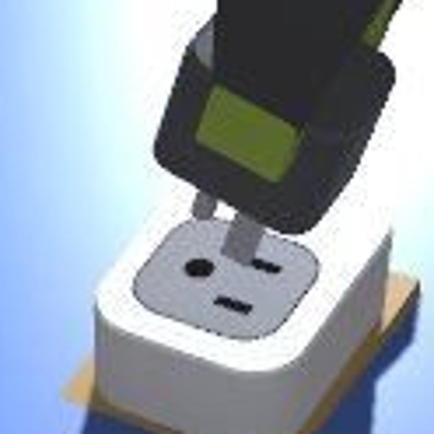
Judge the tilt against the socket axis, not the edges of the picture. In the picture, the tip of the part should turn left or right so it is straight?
right

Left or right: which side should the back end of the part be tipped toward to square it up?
Left

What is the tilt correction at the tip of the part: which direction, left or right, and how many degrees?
Right, 13.9°
